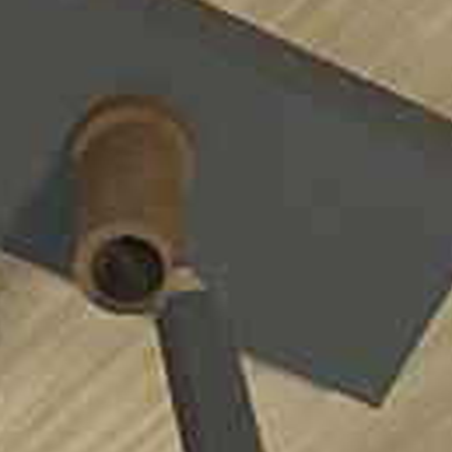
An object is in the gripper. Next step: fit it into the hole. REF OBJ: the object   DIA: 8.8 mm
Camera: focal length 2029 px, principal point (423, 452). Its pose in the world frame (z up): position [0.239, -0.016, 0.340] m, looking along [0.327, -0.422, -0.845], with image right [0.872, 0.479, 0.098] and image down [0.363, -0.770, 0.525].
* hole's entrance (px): (127, 269)
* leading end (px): (177, 261)
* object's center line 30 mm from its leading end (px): (210, 395)
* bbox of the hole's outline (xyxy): [89, 235, 165, 302]
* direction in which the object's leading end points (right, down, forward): [-0.22, -0.58, 0.79]
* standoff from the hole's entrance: 12.5 mm
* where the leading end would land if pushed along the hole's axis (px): (177, 219)
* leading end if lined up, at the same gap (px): (125, 313)
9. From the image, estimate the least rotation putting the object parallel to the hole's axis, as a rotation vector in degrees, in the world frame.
[-1, -8, 0]
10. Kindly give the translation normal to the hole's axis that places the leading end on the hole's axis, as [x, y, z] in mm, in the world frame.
[-2.8, -9.5, 0.0]
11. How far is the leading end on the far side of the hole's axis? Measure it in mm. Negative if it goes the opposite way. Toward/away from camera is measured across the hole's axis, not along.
-7.6
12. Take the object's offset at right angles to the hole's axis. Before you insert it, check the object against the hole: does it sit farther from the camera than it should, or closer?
Closer
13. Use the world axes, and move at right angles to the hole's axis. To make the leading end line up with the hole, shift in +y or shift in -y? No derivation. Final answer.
-y
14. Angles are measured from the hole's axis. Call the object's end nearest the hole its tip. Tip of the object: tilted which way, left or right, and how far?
7.5° to the left
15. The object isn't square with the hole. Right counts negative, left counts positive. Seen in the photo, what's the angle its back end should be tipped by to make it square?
7.5°
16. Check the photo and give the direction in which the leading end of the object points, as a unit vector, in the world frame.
[-0.14, 0.01, -0.99]
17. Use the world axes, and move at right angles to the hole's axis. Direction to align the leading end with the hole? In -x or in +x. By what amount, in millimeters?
-x, 2.8 mm
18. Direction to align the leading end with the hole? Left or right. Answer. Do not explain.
left
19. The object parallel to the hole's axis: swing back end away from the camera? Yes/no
no
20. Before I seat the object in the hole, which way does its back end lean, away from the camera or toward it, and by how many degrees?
Away from the camera, by 3.7 degrees.
